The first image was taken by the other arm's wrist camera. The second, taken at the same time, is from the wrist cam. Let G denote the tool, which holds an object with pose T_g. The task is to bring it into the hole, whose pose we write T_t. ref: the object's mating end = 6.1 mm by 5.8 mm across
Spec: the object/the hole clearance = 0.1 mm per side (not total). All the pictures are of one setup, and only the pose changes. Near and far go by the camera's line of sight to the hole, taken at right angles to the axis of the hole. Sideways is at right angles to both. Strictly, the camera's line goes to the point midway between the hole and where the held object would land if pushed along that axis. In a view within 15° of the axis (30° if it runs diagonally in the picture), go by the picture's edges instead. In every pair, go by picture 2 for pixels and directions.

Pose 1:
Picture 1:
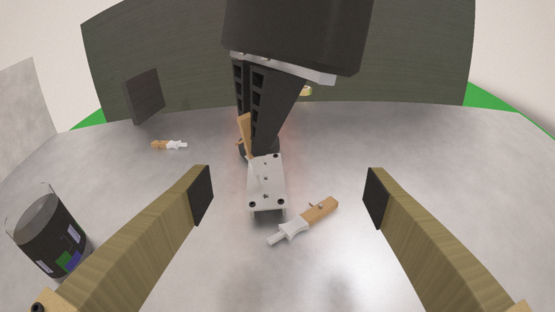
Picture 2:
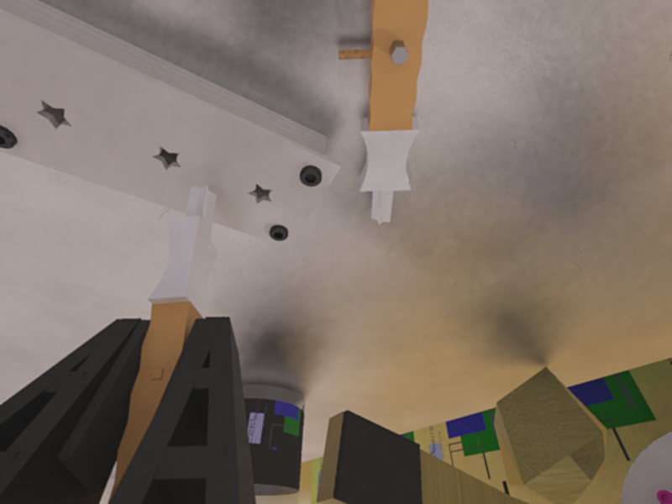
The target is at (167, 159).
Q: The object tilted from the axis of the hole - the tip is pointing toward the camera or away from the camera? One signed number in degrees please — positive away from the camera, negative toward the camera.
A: -2
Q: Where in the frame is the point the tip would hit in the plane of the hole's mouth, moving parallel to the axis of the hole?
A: (206, 182)

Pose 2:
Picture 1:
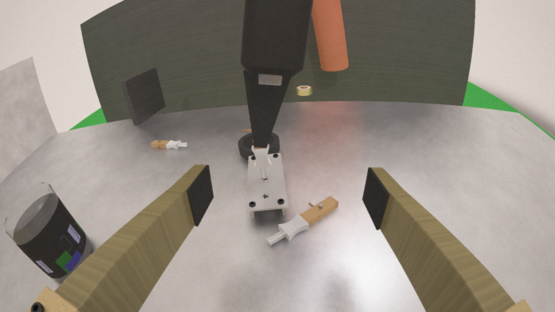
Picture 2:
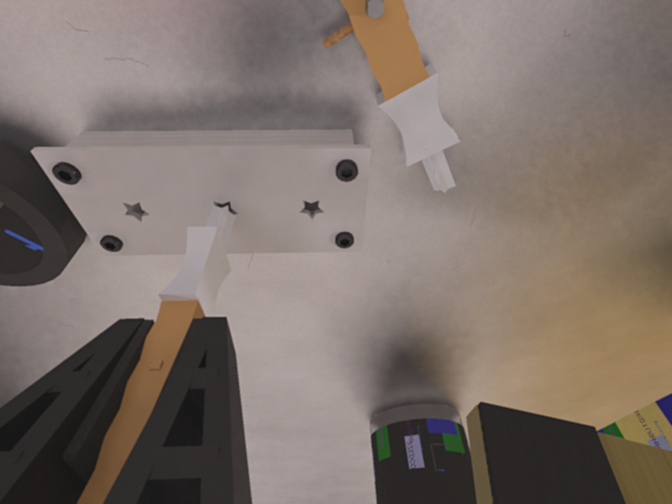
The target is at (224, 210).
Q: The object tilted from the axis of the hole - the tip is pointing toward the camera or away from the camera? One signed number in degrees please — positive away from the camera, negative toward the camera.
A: 0
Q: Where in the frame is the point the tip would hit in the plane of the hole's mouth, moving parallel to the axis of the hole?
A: (224, 210)

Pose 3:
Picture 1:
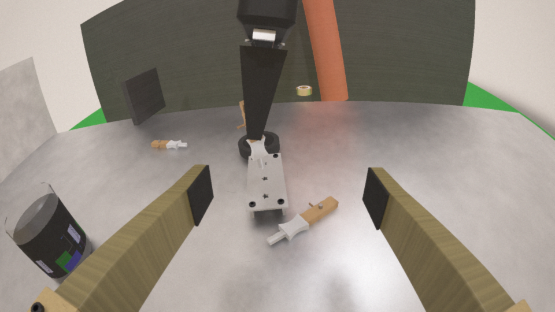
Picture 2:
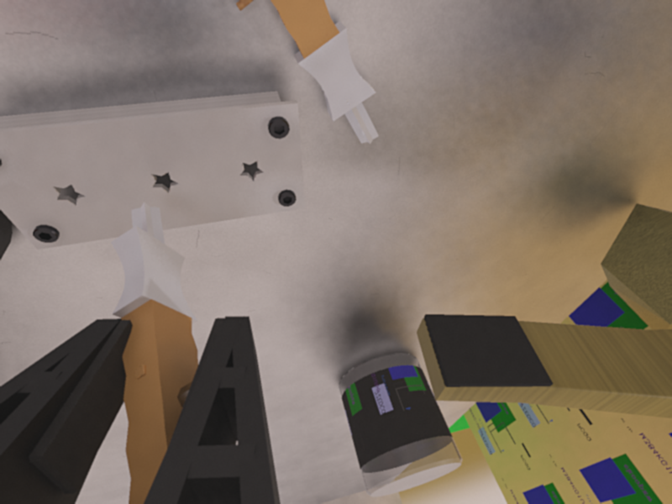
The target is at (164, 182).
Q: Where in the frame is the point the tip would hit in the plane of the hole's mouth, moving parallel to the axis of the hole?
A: (150, 187)

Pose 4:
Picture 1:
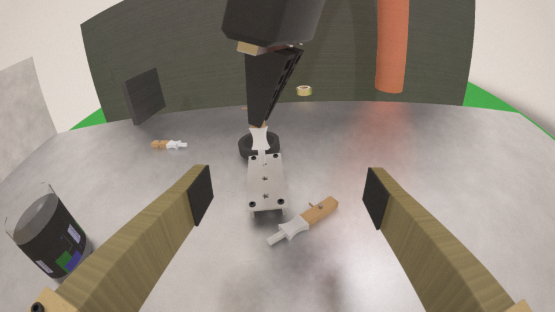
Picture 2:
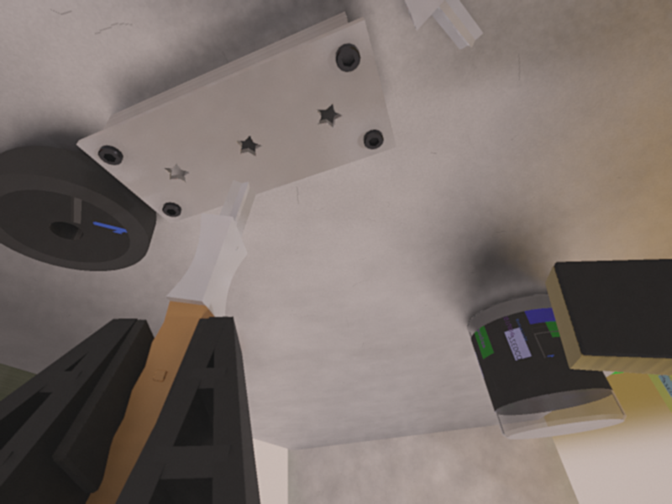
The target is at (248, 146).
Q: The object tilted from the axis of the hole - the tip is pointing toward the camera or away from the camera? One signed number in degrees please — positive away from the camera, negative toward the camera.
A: -8
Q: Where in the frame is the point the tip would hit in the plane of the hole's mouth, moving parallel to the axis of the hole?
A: (248, 146)

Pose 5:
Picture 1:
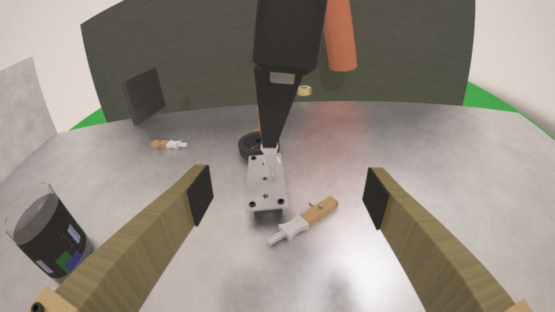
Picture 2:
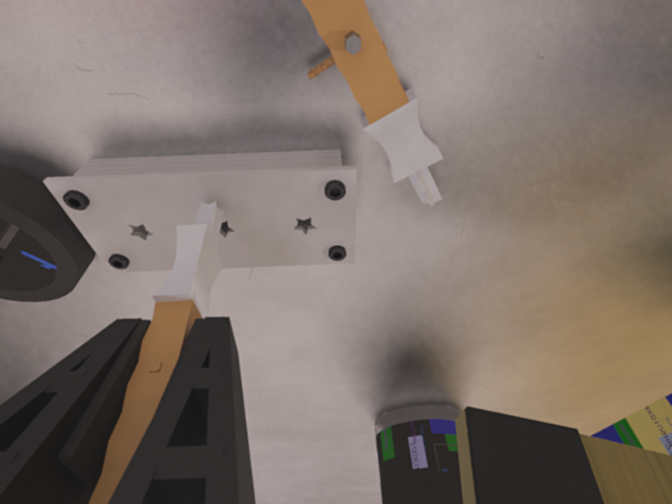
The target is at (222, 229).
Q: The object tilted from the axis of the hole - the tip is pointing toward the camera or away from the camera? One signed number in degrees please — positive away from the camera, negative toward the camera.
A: 0
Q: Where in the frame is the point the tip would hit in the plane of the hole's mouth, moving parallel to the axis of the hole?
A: (213, 204)

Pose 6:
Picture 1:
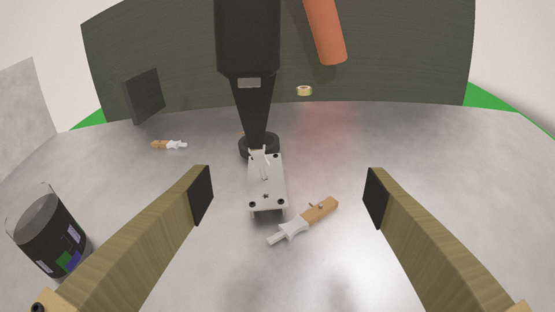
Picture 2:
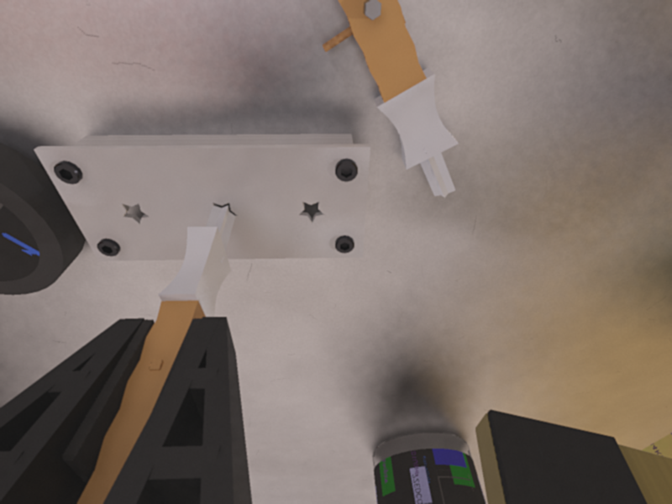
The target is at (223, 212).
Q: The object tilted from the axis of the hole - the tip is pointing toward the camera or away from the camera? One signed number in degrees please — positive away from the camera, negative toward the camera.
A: -5
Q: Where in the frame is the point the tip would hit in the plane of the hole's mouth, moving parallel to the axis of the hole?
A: (223, 212)
